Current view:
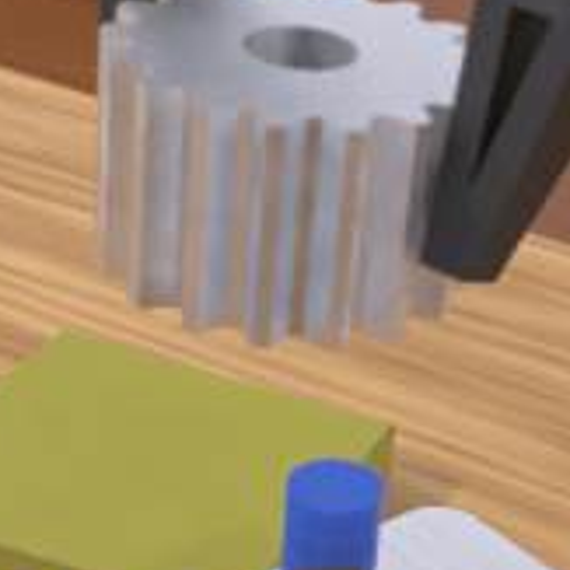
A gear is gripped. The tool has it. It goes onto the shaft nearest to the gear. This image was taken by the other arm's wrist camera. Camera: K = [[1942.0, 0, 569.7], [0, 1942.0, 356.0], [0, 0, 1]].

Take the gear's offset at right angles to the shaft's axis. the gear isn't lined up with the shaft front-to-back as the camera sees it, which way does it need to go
back, away from the camera
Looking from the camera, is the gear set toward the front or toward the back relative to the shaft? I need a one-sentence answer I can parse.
It is set toward the front.
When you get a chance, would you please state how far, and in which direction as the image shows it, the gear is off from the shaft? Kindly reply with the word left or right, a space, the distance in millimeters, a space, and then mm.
left 5.8 mm
